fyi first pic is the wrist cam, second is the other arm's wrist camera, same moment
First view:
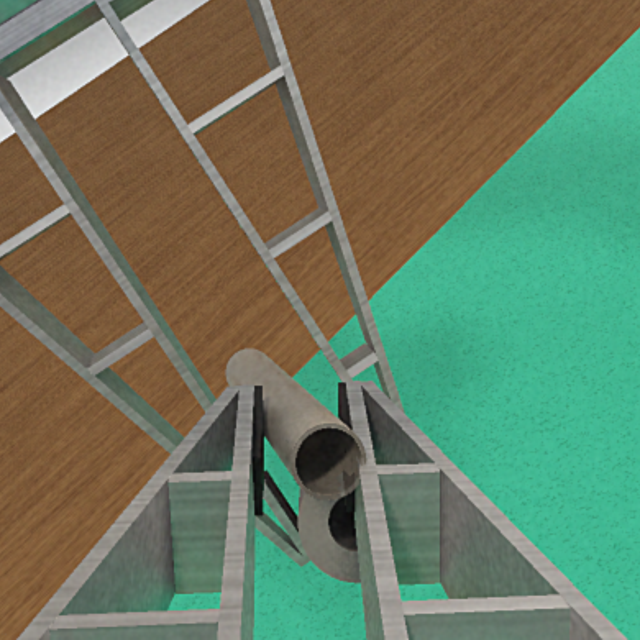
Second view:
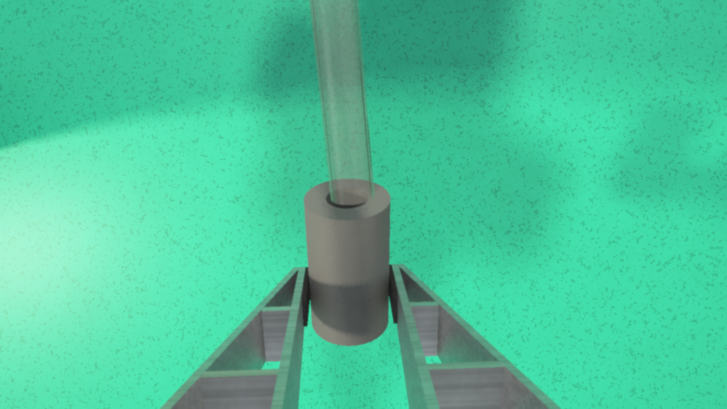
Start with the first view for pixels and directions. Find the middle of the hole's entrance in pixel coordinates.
[357, 522]
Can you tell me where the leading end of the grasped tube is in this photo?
[249, 372]
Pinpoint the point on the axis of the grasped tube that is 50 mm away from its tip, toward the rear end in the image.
[289, 416]
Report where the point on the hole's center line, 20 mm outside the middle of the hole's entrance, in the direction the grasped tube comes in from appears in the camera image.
[362, 539]
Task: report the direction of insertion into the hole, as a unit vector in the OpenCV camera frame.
[-0.01, 0.12, 0.99]
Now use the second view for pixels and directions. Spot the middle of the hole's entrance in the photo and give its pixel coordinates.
[347, 198]
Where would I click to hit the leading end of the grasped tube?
[352, 197]
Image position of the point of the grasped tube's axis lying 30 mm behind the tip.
[335, 22]
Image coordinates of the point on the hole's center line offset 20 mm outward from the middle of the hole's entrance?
[345, 119]
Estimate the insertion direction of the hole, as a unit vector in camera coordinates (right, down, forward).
[0.01, 0.87, 0.49]
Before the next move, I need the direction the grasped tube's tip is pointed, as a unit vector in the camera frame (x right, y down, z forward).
[0.09, 0.93, 0.35]
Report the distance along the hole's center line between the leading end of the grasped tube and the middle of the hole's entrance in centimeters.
1.76 cm
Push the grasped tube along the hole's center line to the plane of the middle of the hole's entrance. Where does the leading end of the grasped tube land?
[354, 277]
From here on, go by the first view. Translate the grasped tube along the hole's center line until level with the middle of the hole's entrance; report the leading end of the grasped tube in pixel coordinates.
[253, 370]
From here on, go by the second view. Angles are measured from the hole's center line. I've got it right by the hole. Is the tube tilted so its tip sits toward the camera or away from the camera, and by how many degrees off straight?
Tip toward the camera, 9°
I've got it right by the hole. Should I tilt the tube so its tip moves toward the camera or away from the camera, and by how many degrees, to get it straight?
Tip away from the camera, 9°
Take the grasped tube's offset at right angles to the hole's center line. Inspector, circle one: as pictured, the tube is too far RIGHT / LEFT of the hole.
Right
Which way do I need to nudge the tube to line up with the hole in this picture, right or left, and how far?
Left, 1.2 mm
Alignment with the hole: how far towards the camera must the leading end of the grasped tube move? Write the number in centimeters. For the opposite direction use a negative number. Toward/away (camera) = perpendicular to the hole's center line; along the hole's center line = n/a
-3.21
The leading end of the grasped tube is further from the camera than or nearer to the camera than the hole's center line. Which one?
Nearer
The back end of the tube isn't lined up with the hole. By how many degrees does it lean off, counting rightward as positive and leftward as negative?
-4°
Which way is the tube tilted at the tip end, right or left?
Right
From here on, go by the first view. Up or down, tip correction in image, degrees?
Down 5°
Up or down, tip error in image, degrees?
Up 5°
